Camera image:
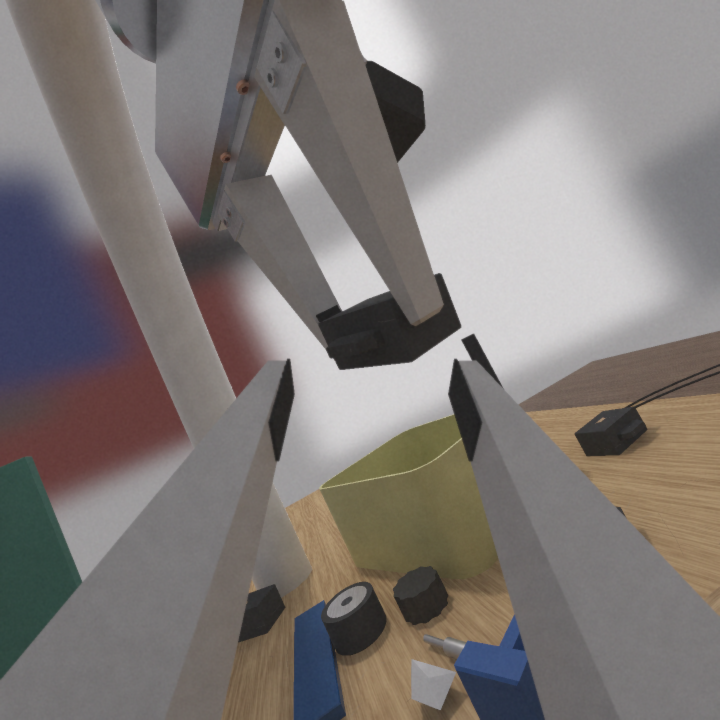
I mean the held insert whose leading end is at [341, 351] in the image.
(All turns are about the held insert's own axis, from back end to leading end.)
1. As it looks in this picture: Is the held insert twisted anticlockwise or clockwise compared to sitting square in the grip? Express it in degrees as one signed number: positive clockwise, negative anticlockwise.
11
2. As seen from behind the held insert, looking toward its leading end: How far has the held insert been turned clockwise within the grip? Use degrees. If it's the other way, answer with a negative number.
-11
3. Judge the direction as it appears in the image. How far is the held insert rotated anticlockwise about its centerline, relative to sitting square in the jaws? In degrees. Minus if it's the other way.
-11
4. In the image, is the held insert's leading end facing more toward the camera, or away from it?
toward
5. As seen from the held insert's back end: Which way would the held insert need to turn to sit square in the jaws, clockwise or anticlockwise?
clockwise
